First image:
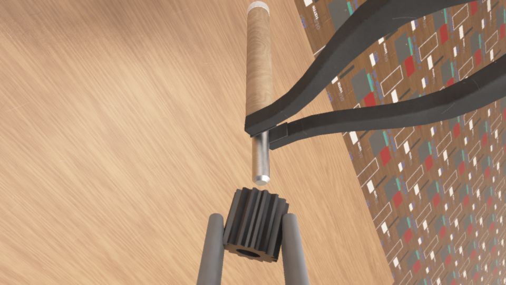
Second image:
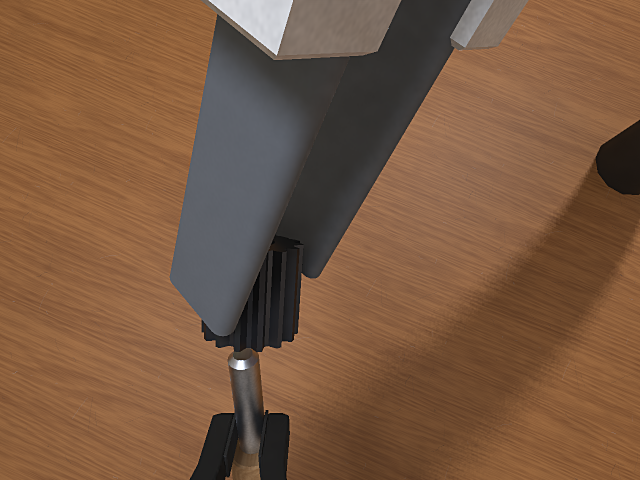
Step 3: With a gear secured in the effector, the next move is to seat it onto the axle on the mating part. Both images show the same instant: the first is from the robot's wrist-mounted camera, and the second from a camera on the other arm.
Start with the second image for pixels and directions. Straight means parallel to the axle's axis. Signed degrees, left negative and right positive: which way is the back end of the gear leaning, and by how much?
+8°

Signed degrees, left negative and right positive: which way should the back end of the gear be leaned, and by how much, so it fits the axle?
-8°

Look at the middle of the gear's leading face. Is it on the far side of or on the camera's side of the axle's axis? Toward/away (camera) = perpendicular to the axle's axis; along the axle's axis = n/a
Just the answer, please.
Camera's side

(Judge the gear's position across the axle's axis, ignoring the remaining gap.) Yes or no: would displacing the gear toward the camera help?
No

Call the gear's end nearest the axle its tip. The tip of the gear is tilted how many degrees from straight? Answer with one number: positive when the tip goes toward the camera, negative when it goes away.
+14°

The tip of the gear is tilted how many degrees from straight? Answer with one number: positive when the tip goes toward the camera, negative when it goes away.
+14°

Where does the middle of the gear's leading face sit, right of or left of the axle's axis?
Right

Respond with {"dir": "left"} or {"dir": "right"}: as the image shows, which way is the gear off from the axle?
{"dir": "right"}
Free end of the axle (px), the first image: [261, 183]
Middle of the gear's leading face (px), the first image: [261, 199]
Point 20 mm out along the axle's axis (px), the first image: [261, 224]
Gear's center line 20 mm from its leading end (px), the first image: [250, 245]
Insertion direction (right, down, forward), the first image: [0.00, -0.80, 0.60]
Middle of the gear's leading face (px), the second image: [250, 329]
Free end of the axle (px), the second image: [242, 353]
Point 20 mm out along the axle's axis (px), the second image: [235, 292]
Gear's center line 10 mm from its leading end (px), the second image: [252, 292]
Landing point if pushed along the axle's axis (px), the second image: [253, 361]
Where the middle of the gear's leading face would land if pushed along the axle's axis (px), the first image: [261, 178]
